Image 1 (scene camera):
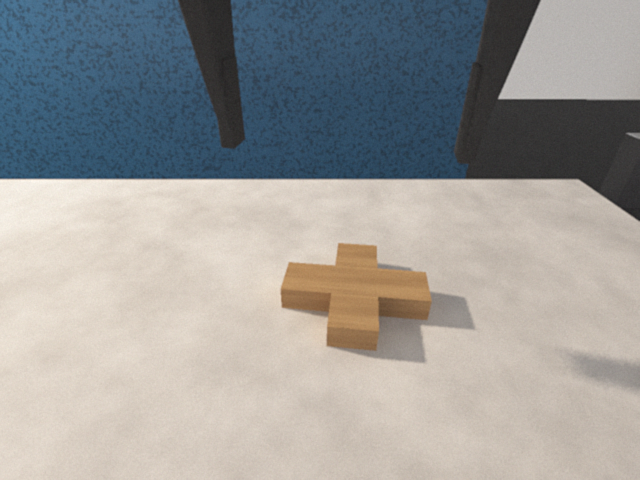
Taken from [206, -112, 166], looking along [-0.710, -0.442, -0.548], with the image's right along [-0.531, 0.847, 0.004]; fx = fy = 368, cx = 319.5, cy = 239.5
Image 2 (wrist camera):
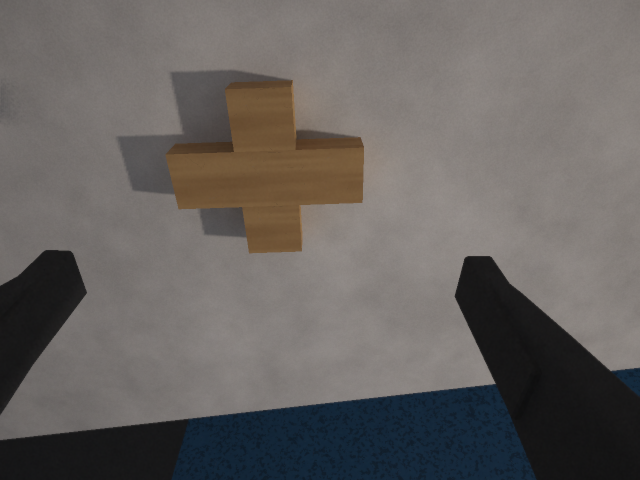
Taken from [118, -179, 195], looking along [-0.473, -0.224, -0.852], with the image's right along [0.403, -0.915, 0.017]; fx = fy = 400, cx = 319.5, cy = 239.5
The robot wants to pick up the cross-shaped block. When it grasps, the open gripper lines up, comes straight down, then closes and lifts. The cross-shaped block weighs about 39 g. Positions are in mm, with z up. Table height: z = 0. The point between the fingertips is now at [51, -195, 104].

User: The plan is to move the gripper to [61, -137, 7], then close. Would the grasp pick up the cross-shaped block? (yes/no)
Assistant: no
